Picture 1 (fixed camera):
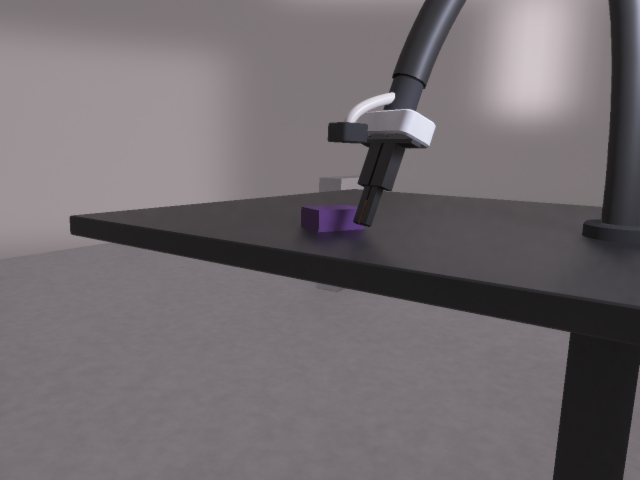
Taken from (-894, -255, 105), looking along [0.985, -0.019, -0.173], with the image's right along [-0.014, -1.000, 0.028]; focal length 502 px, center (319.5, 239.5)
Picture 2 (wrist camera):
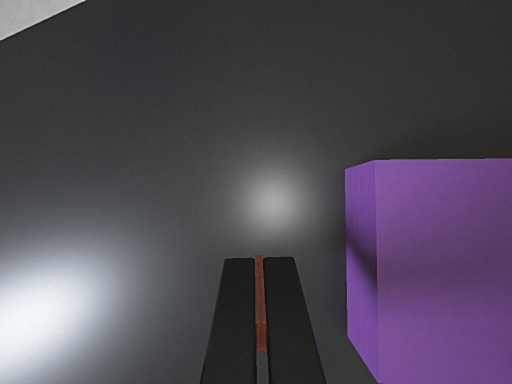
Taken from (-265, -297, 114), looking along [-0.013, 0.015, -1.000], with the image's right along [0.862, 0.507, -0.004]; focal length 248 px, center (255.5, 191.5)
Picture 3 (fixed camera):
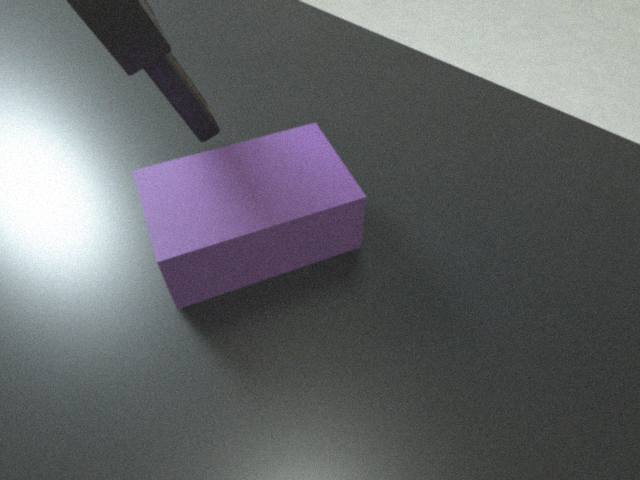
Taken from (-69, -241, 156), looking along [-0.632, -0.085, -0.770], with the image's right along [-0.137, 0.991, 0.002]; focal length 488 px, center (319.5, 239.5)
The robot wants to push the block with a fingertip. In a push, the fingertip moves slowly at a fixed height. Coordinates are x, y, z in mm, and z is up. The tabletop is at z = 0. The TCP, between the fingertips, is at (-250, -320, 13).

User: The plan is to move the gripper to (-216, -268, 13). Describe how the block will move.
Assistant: It slides, and turns clockwise by about 35° (seen from above).
